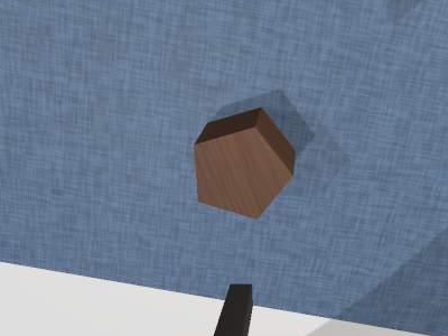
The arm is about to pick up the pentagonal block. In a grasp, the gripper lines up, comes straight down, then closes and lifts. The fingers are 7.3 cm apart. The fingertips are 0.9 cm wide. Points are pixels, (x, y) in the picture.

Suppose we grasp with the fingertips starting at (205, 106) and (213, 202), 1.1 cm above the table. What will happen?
It's held firmly, and lifts cleanly.
